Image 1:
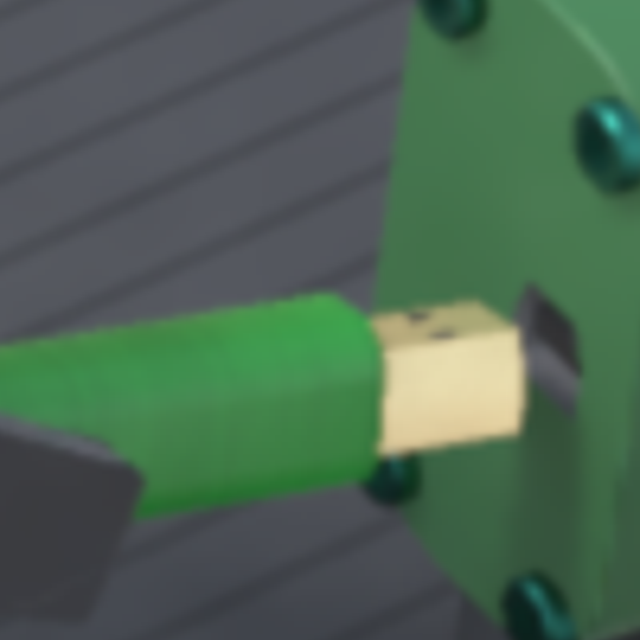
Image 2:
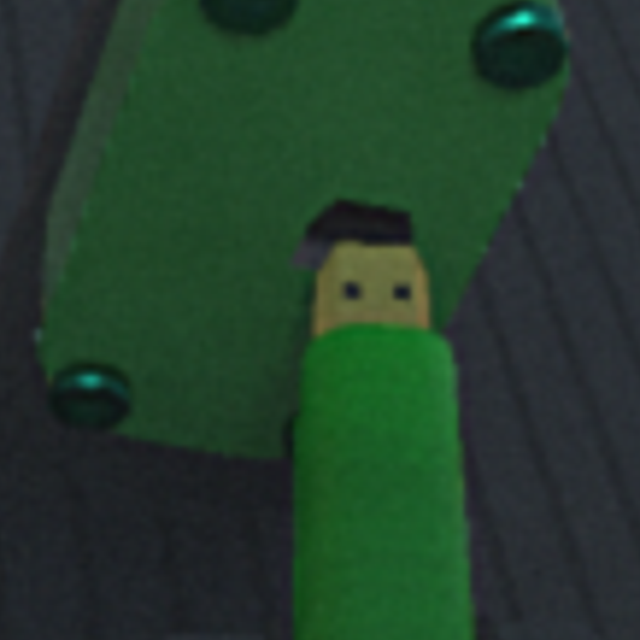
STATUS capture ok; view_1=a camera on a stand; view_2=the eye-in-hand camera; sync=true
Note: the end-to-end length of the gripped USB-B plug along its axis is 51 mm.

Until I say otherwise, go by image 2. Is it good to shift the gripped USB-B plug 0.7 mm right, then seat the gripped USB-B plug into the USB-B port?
No. That move goes the wrong way. Swing the gripped USB-B plug's rear end 3 degrees right and 7 degrees away from the camera, pivoting on its tip. Twist it 15 degrees clockwise, as seen from its rear end. Shift the gripped USB-B plug 0.7 mm left. Then slide it straight in.
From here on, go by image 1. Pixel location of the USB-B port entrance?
[546, 345]
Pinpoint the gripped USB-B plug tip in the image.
[495, 362]
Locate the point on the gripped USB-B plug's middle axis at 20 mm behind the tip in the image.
[251, 403]
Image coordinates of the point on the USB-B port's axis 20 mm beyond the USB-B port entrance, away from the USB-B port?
[313, 423]
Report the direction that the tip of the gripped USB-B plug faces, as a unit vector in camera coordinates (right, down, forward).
[0.91, -0.14, 0.38]
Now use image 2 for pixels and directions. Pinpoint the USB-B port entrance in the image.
[358, 240]
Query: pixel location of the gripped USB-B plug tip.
[371, 282]
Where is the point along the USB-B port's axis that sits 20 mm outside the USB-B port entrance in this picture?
[377, 440]
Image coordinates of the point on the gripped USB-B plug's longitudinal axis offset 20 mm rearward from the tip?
[377, 467]
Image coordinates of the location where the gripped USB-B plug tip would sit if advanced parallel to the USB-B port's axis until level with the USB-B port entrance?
[366, 237]
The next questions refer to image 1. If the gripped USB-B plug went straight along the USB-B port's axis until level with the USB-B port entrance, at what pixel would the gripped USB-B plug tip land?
[551, 344]
